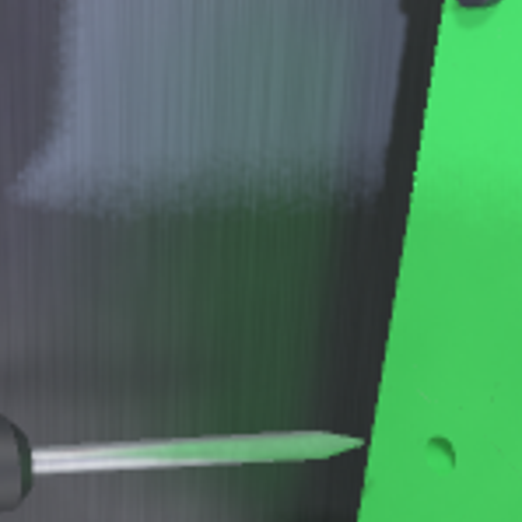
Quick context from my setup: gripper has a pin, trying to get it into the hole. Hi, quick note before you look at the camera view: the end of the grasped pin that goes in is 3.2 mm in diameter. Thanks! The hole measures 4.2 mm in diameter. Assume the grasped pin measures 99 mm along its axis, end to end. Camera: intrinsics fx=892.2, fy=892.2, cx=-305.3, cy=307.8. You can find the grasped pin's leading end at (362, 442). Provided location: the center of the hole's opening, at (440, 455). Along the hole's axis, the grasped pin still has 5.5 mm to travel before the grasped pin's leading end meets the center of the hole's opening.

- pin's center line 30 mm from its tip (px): (87, 457)
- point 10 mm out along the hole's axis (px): (344, 457)
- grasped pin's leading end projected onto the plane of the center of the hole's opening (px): (413, 440)
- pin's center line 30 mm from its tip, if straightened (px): (89, 449)
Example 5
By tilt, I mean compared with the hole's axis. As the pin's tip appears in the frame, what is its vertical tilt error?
Tip tilted up
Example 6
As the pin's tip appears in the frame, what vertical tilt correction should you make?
Tip tilted down
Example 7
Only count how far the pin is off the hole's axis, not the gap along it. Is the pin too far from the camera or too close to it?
Too far from the camera, by 3.6 mm.
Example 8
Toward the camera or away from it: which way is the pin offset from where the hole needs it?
Away
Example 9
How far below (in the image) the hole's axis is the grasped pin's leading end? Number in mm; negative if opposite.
-1.6
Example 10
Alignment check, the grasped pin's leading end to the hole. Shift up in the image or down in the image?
down
